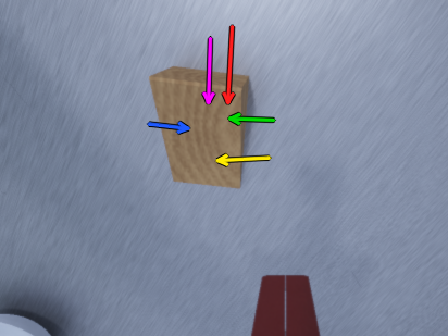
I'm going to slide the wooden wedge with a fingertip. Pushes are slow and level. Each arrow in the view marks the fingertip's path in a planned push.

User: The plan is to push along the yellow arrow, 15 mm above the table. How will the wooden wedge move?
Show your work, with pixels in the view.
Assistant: The push goes from [269, 157] to [218, 160].
In the view, it goes mostly left.
The center of mass is at [205, 120].
The push's line passes below the center of mass.
Pushing left, below the center of mass, turns it clockwise.
Answer: It slides, and turns clockwise by about 25° (seen from above).
